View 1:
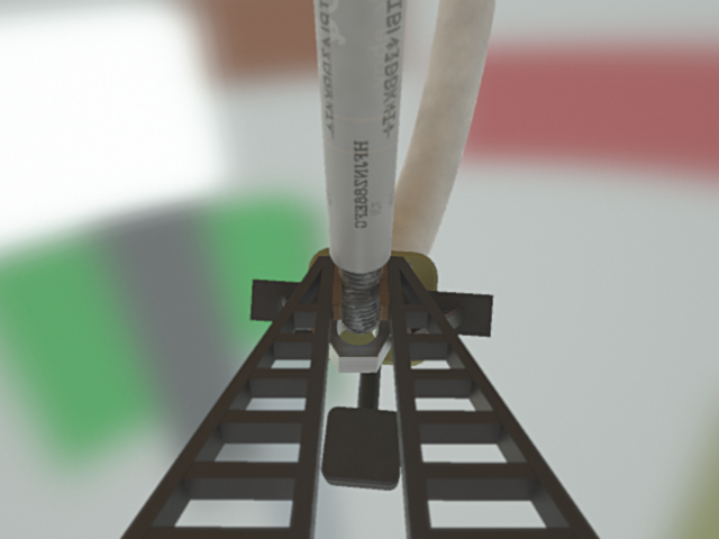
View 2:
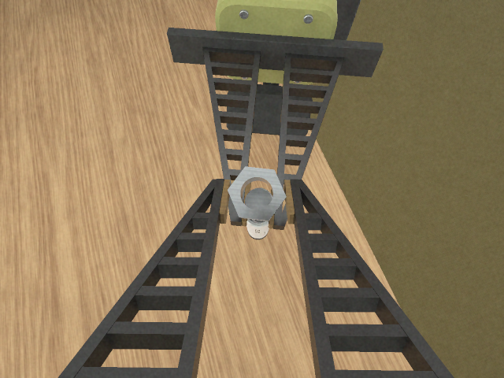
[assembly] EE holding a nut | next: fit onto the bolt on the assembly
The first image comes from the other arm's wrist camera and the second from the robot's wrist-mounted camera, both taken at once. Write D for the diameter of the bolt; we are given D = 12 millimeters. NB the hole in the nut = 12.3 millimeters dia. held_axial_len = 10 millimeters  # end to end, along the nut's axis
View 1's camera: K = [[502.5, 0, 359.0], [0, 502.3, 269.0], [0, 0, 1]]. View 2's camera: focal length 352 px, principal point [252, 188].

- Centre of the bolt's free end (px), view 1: [360, 318]
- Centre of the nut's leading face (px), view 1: [357, 326]
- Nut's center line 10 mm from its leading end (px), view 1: [356, 343]
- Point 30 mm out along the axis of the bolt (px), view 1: [360, 372]
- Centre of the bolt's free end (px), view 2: [259, 201]
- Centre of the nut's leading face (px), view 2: [257, 195]
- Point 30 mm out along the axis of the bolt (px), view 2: [259, 186]
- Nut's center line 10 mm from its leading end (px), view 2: [256, 193]
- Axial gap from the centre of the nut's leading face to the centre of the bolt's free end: 1.2 mm
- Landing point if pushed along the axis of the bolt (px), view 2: [257, 196]
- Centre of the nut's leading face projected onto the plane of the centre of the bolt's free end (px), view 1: [357, 324]

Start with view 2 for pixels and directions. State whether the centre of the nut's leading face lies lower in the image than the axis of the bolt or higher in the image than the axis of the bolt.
Higher

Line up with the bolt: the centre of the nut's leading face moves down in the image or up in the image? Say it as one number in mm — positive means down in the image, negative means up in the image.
2.2

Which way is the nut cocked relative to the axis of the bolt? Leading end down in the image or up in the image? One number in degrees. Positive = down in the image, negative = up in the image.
-5

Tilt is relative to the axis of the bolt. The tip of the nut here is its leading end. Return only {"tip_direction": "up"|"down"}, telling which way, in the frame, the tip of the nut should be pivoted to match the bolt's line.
{"tip_direction": "down"}
